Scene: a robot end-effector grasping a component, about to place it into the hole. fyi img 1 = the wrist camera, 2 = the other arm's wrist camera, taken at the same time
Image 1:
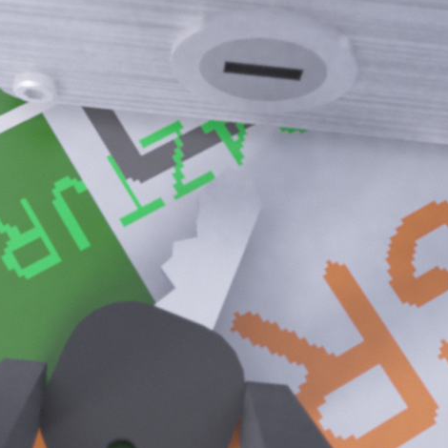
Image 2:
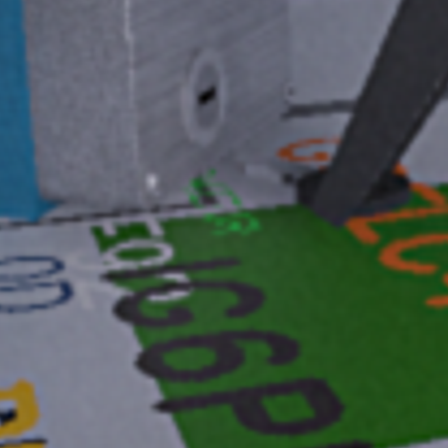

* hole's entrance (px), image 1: (263, 70)
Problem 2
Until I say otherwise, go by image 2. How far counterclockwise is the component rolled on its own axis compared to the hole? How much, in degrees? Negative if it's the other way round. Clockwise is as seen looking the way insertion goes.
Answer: 0.0
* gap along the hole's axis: 7.0 mm
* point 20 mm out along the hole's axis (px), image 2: (292, 100)
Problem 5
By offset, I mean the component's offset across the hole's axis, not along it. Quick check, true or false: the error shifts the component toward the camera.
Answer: False
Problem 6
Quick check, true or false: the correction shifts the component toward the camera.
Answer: True
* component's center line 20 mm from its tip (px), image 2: (312, 179)
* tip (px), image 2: (238, 161)
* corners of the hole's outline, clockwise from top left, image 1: (225, 60), (304, 69), (300, 80), (222, 72)
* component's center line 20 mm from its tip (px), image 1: (177, 320)
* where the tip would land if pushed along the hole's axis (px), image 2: (209, 159)
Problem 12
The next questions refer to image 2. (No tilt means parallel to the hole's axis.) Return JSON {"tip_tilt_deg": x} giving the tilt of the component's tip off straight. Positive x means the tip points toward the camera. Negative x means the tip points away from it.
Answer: {"tip_tilt_deg": -15.2}
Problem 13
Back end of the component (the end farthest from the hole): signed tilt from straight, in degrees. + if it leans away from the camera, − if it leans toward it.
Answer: -15.2°
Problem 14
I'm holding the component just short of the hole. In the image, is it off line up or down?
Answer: down
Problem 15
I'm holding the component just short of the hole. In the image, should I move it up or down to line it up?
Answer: up
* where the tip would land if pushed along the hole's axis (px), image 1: (241, 123)
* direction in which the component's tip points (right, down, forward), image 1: [0.37, -0.89, 0.27]
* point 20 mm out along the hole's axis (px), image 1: (251, 236)
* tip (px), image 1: (237, 173)
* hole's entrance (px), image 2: (207, 96)
